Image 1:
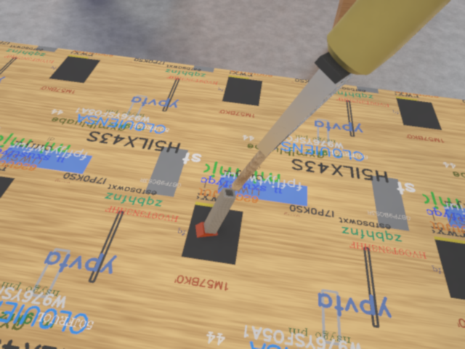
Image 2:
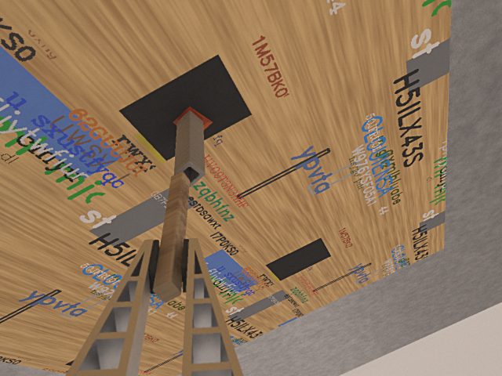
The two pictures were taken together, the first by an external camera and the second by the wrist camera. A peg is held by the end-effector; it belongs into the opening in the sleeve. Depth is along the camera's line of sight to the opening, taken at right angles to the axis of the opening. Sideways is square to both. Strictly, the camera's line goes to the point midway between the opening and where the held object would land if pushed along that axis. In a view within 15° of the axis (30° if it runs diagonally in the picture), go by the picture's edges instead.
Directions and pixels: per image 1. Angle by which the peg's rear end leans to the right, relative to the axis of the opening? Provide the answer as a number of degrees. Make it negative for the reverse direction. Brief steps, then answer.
Tip at (235,187)
30 mm back along its center line: (250,168)
If it were straight, that would be at (247,165)
The difference has a component of 4.5 px to the right
At about 1.1 px/mm, that's 4.5 / 1.1 = 4.1 mm
Its rear end leans asin(4.1 / 30) = 8° that way, so its tip points to the left
=> +8

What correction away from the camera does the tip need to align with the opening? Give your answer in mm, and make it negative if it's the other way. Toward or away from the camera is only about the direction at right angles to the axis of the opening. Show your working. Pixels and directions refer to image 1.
Image 1: tip at (235,187), opening at (229,192)
Image 2: tip at (180,179), opening at (189,174)
Let g be the gap along the axis, d the offset away from image 1's camera, and s the offset to the right in image 1
s ≈ 2.2 mm
In image 1 it looks 7.0 mm out along the axis: 0.73 g + 0.68 d = 7.0
In image 2 it looks -4.7 mm across the axis (right is positive): -0.96 d - 0.3 s = -4.7
Solving: g = 5.7 mm, d = 4.2 mm
=> -4.2

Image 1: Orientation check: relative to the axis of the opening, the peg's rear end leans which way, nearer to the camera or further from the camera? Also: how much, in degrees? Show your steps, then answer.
If it were straight, the peg would be seen about 48° from end-on
It's seen about 48° from end-on
Its rear end leans 48 - 48 = 0°
=> 0°

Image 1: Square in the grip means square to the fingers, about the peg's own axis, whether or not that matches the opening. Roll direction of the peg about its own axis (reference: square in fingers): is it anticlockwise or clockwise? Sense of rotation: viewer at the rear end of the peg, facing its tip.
anticlockwise

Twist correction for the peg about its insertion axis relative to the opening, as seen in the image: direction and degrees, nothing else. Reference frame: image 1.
counterclockwise 15°

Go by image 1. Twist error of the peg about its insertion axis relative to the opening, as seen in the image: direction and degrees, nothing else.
clockwise 15°

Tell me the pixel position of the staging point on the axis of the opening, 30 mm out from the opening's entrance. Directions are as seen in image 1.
(241,171)

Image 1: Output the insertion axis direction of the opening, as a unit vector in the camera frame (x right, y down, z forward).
[-0.36, 0.67, 0.65]

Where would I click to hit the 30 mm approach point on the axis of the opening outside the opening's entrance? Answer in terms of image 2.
(189,211)

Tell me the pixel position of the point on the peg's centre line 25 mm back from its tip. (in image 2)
(177,204)

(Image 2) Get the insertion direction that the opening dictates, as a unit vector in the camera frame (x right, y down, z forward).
[-0.11, -0.60, 0.79]

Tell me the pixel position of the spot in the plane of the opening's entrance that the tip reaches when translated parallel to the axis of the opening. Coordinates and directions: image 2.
(180,173)

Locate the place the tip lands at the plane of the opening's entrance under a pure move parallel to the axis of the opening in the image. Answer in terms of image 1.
(233,191)
